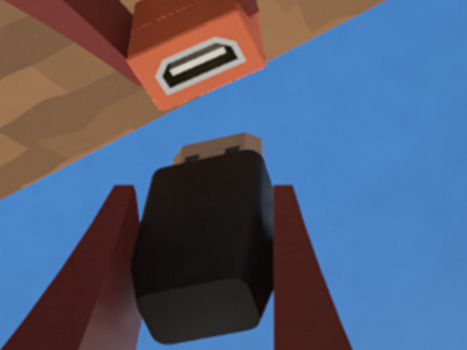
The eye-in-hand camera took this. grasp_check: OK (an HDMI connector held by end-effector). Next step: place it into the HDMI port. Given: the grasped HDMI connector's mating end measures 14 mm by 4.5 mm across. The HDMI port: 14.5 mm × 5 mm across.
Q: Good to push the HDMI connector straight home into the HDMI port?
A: Not yet. Swing the HDMI connector's tail end 6° right and 4° farther from the camera, pivoting on its tip. Twist it 9° counterclockwise, as seen from its tail end. Move the HDMI connector 0.0028 m left and 0.0014 m farther from the camera. Then push it straight in.
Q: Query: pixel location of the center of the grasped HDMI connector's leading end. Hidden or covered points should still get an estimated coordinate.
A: [218, 149]
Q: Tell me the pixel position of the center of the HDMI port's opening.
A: [197, 63]
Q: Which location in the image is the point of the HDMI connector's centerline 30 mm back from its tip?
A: [201, 295]
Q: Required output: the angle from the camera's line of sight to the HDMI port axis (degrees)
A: 31°
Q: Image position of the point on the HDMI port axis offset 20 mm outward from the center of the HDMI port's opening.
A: [199, 126]
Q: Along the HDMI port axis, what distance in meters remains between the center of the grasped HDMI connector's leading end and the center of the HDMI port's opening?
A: 0.0283 m
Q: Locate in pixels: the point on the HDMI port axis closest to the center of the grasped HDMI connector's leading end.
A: [200, 157]
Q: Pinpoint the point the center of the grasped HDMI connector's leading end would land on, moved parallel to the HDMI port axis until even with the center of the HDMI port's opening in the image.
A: [212, 56]
